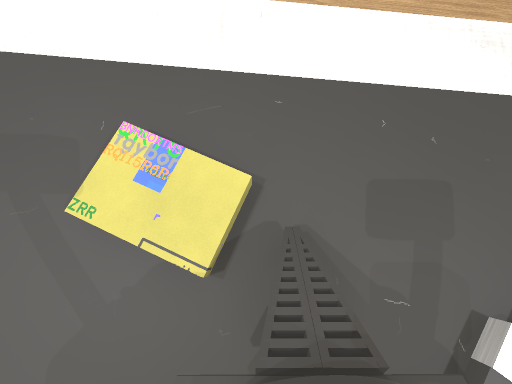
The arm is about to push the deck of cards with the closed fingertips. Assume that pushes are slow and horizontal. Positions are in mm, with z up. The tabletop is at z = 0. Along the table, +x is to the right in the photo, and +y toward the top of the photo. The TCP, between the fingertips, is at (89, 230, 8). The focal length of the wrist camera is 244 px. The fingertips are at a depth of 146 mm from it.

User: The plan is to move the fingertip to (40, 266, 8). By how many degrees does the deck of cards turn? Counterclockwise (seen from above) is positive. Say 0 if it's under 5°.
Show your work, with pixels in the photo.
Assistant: The push goes from (290, 236) to (211, 179).
In the photo, it goes mostly left.
The center of mass is at (165, 196).
The push's line passes above the center of mass.
Pushing left, above the center of mass, turns it counterclockwise.
Answer: 14

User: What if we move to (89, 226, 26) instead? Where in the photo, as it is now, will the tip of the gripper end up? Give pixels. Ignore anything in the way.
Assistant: (296, 242)

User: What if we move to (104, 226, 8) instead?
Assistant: (316, 244)

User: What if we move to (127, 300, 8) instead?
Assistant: (343, 131)
